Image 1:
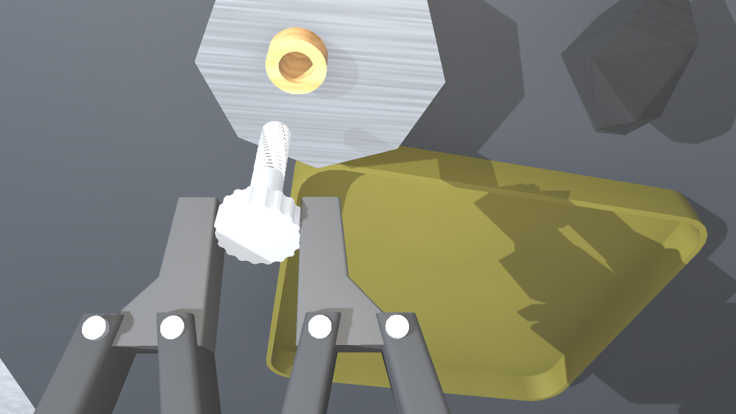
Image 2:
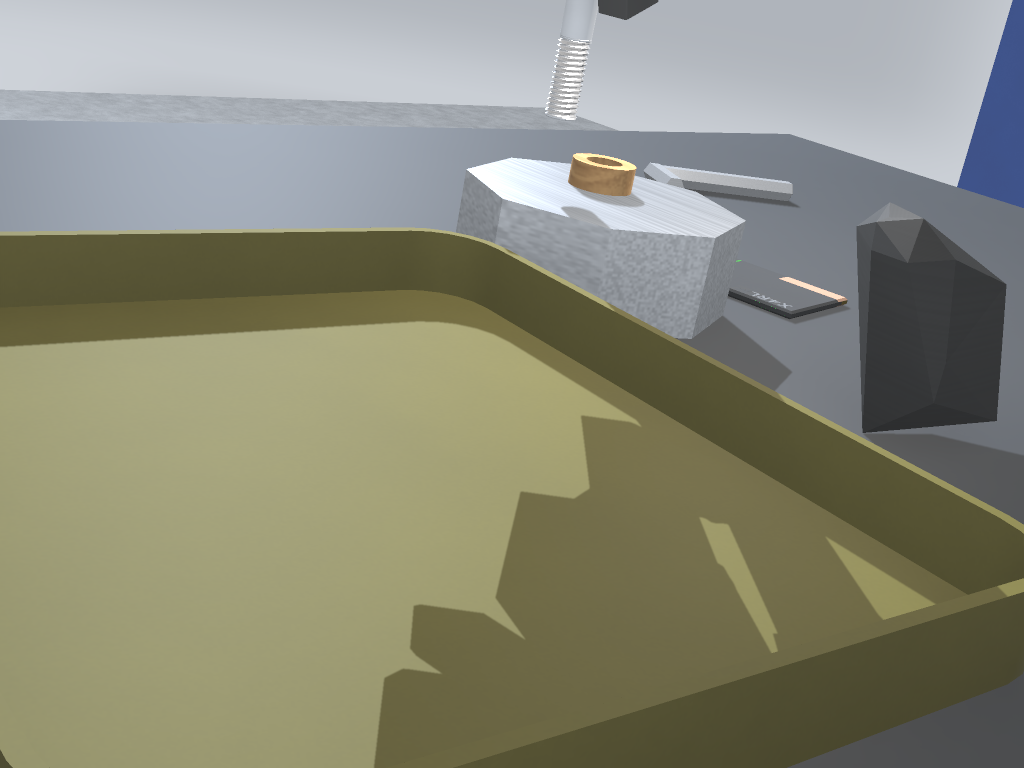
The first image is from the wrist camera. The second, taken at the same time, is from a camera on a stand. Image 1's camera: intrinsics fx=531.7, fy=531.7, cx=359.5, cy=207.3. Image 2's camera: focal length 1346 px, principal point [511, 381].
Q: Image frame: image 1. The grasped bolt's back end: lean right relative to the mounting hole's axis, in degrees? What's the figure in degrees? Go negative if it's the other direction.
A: 0
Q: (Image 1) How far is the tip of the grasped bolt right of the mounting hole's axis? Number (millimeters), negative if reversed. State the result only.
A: -2.2
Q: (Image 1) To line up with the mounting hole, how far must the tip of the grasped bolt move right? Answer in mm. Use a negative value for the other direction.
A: +2.2
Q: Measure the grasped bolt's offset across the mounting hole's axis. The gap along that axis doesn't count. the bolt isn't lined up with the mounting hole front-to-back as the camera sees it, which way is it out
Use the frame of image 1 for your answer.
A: back, away from the camera
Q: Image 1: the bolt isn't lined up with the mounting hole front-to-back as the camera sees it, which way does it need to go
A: forward, toward the camera
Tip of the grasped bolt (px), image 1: [276, 132]
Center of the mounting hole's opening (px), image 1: [296, 67]
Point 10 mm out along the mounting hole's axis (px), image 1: [292, 87]
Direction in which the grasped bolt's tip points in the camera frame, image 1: [-0.01, -0.70, 0.72]
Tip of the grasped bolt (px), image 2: [560, 117]
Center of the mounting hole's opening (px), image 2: [604, 161]
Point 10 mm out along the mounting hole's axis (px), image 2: [612, 122]
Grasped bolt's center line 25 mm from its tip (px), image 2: [580, 13]
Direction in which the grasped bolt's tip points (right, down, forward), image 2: [-0.18, 0.92, 0.35]
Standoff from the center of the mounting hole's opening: 9.9 mm
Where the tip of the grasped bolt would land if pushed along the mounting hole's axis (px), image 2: [552, 157]
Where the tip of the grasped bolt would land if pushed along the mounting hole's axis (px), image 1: [280, 111]
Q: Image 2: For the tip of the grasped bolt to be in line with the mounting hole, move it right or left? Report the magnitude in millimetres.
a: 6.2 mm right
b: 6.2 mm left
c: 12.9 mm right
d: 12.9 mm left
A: c
